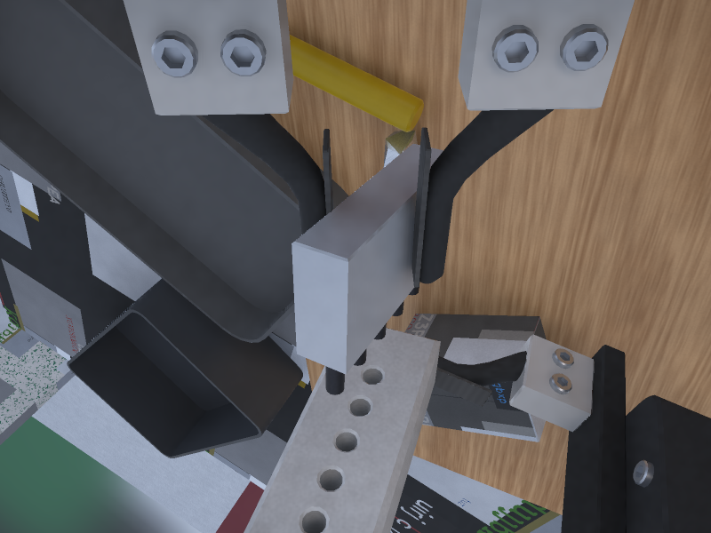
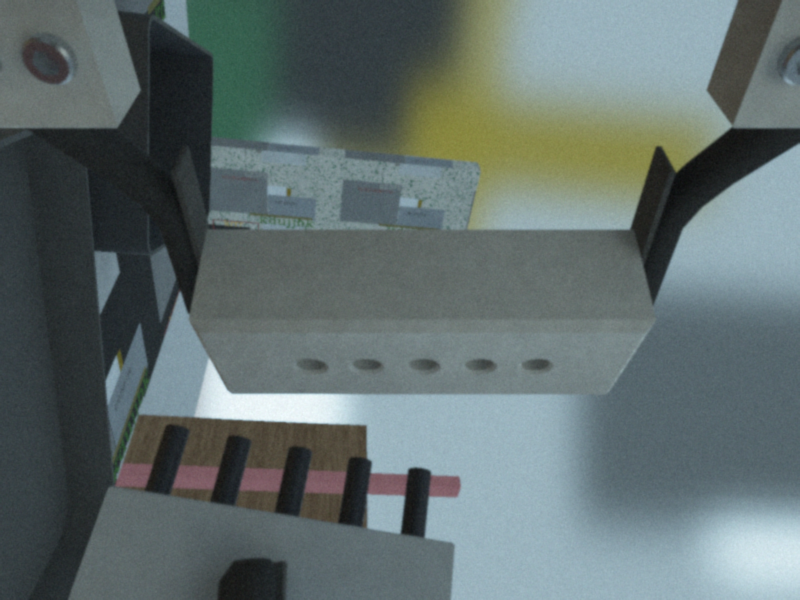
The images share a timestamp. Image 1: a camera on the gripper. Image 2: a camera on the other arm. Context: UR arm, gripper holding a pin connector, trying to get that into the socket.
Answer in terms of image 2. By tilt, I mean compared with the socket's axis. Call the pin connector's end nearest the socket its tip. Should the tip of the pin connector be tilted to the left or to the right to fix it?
The tip should be tilted to the left.
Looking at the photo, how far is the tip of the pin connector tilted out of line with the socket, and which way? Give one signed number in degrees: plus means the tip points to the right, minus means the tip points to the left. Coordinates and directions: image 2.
7.0°
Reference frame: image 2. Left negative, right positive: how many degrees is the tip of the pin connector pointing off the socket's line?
7.0°
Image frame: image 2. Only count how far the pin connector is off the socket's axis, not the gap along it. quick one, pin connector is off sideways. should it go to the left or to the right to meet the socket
to the right
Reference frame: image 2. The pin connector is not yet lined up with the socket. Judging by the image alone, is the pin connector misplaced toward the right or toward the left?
Toward the left
